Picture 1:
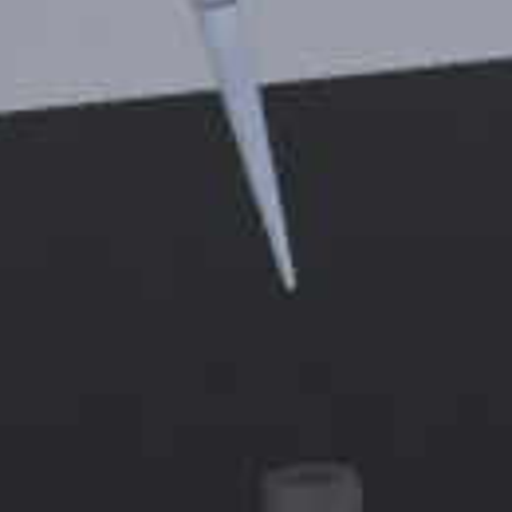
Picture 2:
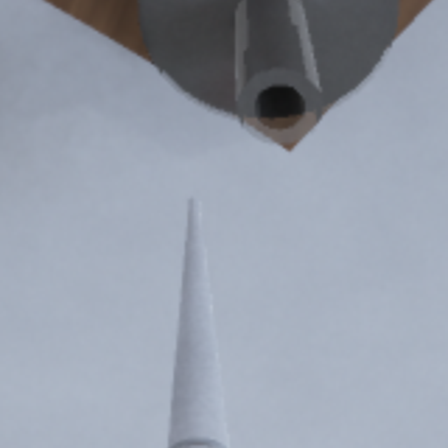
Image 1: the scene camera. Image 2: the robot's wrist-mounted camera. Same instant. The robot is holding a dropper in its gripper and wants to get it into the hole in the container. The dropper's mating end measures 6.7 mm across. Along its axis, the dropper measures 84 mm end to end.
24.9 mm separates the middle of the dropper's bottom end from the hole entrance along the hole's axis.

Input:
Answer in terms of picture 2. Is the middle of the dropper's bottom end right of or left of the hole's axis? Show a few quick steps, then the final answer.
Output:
Tip at (194, 200), hole at (279, 107)
Gap along the axis ≈ 24.9 mm
Pushed straight in, it lands at (198, 122)
Its miss has a component of 81.3 px left
Scale that way ≈ 6.54 px/mm
Offset = 81.3 / 6.54 = 12.4 mm
So: left

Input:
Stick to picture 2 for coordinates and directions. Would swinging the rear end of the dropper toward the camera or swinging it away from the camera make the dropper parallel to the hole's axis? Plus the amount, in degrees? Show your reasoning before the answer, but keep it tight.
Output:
If it were straight, the dropper would be seen about 30° from end-on
It's seen about 41° from end-on
Its rear end leans 41 - 30 = 11° away from the camera, so its tip points toward the camera
So: toward, 11°

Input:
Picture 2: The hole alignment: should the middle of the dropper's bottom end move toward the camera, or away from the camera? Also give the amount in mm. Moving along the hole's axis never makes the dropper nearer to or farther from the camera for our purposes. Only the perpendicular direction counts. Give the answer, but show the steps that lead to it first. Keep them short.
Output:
Picture 2: tip at (194, 200), hole at (279, 107)
Picture 1: tip at (291, 287), hole at (311, 477)
Let g be the gap along the axis, d the offset away from picture 2's camera, and s the offset to the right in picture 2
s ≈ -12.4 mm
In picture 2 it looks 11.3 mm out along the axis: 0.42 g + 0.9 d + 0.09 s = 11.3
In picture 1 it looks 27.4 mm out along the axis: 0.96 g + 0.02 d - 0.26 s = 27.4
Solving: g = 25.1 mm, d = 2.1 mm
So: toward, 2.1 mm
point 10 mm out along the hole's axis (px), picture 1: (307, 409)
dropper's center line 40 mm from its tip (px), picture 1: (219, 15)
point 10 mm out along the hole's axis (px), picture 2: (282, 135)
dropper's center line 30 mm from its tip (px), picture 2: (196, 372)
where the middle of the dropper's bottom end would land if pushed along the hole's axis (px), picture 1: (301, 455)

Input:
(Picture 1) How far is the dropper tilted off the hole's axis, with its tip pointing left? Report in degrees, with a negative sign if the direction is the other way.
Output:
-11

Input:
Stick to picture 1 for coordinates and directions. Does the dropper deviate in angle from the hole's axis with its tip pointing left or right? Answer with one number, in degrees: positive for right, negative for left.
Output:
11
